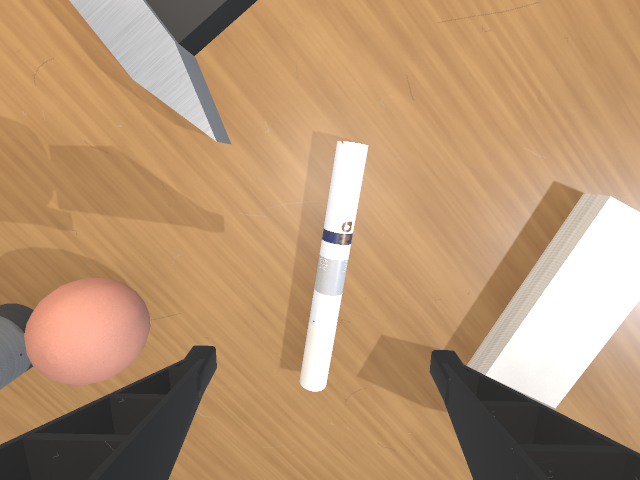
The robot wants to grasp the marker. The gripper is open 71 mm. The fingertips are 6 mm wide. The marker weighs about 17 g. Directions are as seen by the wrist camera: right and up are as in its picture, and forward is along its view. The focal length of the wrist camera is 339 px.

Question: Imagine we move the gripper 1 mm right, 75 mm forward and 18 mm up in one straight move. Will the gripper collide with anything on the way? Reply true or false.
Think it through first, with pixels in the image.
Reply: Path of the gripper's tip: [323, 359] to [324, 280]
Height above the table: 86 mm to 9 mm
Nothing is in the way.
Answer: false
